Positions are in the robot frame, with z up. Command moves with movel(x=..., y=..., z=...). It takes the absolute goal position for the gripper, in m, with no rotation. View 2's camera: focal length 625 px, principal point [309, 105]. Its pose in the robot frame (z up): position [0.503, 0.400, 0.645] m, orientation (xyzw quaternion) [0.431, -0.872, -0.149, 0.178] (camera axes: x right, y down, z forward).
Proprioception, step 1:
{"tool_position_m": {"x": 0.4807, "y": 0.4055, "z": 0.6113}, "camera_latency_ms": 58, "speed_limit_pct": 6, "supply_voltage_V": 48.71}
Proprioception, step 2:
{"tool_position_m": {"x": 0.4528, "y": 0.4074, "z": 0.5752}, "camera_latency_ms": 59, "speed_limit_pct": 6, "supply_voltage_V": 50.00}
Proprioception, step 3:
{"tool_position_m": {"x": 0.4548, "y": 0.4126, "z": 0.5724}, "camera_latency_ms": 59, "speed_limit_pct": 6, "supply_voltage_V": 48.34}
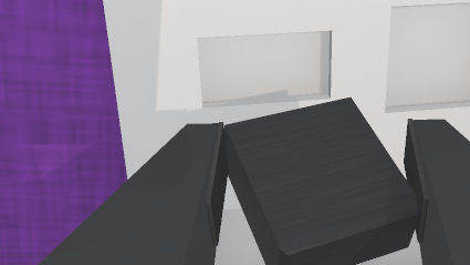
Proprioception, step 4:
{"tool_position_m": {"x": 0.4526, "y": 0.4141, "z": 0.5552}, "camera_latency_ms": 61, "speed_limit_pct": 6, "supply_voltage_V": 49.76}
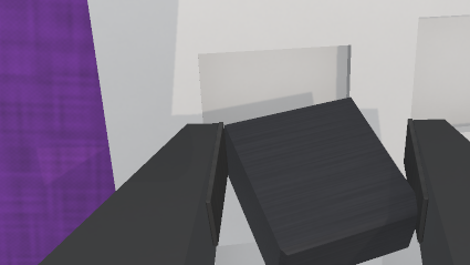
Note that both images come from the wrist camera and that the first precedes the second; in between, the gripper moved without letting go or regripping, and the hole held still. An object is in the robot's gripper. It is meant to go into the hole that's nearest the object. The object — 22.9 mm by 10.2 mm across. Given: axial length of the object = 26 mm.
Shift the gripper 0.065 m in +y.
movel(x=0.4526, y=0.4791, z=0.5552)
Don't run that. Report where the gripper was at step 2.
{"x": 0.4528, "y": 0.4074, "z": 0.5752}
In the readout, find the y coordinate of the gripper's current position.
0.4141
